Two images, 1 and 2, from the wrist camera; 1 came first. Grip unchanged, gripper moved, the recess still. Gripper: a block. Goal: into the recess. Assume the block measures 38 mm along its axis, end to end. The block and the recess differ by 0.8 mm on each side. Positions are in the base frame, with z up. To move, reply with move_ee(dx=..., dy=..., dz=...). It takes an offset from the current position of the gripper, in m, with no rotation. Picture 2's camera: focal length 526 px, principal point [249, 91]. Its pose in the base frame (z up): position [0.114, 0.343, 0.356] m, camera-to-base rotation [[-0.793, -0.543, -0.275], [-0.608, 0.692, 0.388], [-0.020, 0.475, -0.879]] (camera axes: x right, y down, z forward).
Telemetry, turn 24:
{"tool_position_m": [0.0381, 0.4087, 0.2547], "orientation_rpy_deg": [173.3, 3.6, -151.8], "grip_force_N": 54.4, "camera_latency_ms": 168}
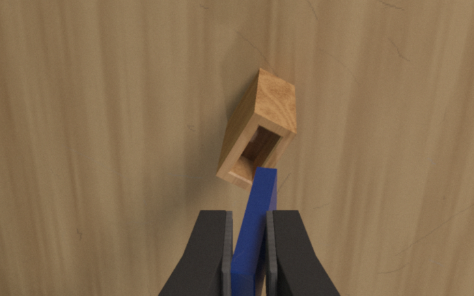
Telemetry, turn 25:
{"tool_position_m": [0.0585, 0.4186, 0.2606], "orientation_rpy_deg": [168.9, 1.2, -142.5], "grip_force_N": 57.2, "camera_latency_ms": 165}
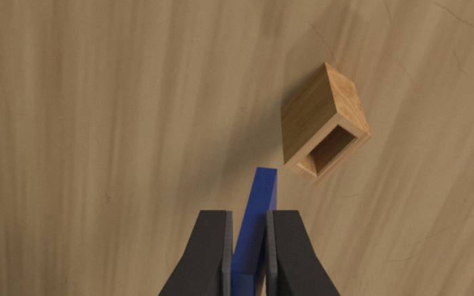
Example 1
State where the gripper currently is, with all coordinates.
[0.0585, 0.4186, 0.2606]
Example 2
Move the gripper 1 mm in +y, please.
move_ee(dx=0.0000, dy=0.0010, dz=0.0000)
